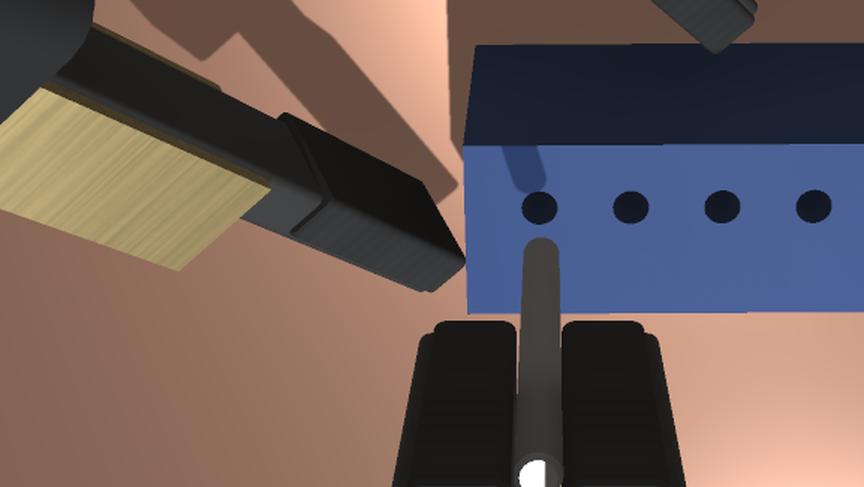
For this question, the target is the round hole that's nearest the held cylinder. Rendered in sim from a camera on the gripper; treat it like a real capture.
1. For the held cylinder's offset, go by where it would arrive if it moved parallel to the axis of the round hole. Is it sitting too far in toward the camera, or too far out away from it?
Too far in toward the camera
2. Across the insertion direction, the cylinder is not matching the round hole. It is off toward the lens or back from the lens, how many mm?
Toward the lens, 0.8 mm.
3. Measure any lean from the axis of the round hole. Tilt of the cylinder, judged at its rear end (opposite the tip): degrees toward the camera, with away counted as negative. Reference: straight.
6.5°
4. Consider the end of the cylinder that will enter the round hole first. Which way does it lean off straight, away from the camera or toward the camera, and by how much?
Away from the camera, 6.5°
